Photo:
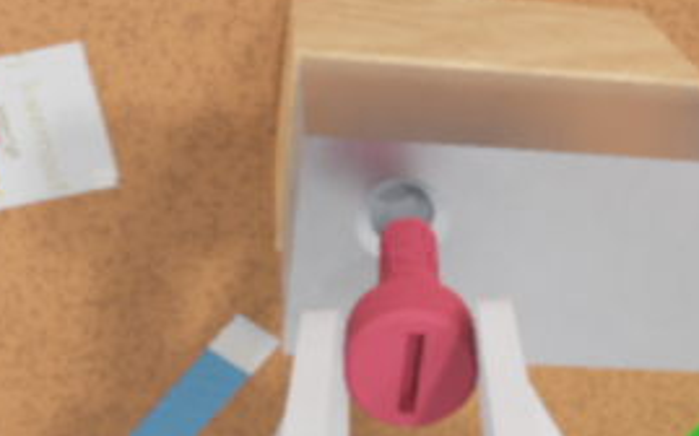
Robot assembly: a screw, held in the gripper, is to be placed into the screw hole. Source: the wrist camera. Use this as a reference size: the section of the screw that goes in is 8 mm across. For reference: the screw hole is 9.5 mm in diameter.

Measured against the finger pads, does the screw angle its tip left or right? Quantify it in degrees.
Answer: 0°
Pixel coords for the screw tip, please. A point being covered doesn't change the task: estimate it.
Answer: x=407, y=242
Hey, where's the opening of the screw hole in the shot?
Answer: x=402, y=220
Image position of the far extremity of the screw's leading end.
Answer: x=412, y=267
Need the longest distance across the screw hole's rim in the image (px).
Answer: 68 px
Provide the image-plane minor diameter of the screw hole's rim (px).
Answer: 60 px
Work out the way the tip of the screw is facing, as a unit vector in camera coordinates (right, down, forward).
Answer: [-0.02, -0.32, 0.95]
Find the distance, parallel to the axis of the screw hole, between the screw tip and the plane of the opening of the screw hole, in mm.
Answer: 6.9 mm
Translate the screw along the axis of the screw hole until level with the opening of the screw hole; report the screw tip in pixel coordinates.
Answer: x=402, y=218
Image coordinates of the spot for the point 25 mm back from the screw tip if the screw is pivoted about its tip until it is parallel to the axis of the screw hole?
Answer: x=429, y=346
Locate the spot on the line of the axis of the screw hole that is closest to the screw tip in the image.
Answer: x=407, y=244
